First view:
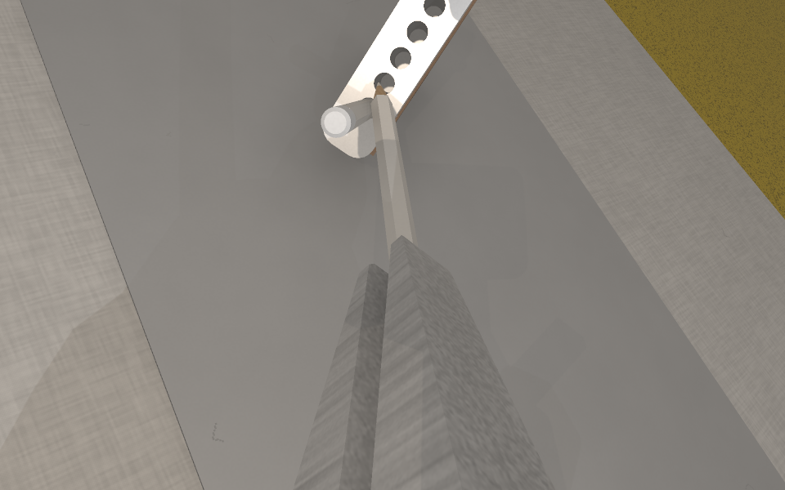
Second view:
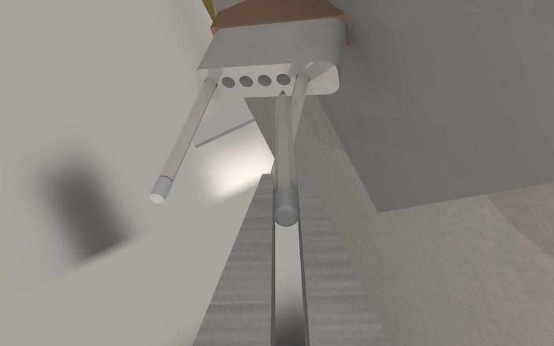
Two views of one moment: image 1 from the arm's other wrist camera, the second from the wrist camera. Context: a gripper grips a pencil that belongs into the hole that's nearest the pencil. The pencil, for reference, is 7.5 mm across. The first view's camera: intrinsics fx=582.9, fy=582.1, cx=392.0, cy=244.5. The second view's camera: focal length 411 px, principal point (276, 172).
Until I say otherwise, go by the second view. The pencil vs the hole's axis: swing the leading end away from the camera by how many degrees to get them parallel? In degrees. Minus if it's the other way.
-24
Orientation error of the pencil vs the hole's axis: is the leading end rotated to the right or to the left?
Left
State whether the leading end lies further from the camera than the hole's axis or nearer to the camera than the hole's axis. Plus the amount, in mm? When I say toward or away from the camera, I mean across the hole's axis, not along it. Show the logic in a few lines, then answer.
Leading end at (282, 90), hole at (283, 79)
Gap along the axis ≈ 7.8 mm
Pushed straight in, it lands at (285, 81)
Its miss has a component of 1.2 px further from the camera
Scale that way ≈ 1.41 px/mm
Offset = 1.2 / 1.41 = 0.9 mm
Answer: Further, 0.9 mm
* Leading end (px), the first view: (378, 83)
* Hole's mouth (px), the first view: (384, 83)
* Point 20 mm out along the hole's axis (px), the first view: (380, 83)
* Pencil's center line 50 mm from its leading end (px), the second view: (283, 125)
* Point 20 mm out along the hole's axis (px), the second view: (276, 103)
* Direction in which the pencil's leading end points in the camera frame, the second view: [0.00, -0.49, 0.87]
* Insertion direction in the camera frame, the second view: [0.20, -0.77, 0.61]
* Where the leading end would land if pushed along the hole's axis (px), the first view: (380, 83)
